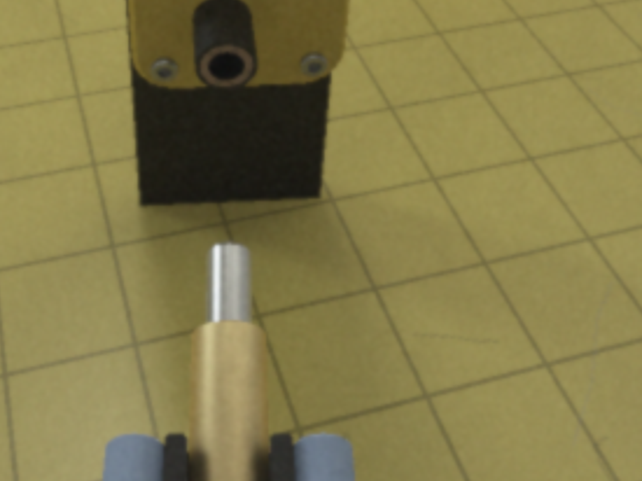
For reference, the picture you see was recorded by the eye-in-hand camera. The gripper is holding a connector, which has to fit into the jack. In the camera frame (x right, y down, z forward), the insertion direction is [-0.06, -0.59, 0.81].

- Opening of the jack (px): (226,66)
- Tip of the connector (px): (229,248)
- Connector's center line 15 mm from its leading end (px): (228,370)
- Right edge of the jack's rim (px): (245,64)
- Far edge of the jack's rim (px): (227,80)
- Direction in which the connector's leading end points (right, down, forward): [0.00, -0.75, 0.66]
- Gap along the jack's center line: 37 mm
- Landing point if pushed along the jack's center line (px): (213,57)
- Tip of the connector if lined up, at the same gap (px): (244,257)
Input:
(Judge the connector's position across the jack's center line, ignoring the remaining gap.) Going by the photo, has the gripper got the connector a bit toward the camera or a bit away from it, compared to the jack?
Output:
A bit toward the camera, 2 mm.
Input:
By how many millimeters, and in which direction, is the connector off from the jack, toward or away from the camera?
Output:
2 mm toward the camera
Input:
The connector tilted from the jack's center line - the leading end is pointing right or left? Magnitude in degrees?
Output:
Right, 4.4°
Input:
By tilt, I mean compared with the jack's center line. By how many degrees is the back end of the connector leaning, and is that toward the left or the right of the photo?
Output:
4.4°, toward the left.
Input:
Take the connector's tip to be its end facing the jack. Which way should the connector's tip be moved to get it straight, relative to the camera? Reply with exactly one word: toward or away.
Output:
away
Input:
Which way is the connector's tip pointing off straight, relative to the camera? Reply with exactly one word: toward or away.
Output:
toward
